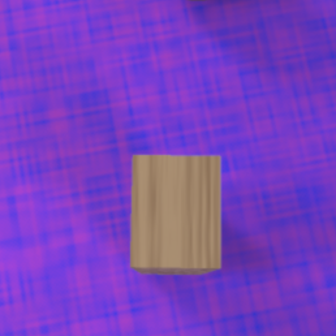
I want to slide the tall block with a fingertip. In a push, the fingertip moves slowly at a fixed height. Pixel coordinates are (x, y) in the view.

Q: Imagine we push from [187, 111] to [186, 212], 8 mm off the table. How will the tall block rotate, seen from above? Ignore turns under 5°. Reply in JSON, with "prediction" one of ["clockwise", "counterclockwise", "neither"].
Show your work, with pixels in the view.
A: In the view, it goes mostly down.
The center of mass is at [173, 226]. Projected to the push's height, it's at [171, 235].
The push's line passes right of the center of mass.
Pushing down, right of the center of mass, turns it clockwise.
Answer: {"prediction": "clockwise"}
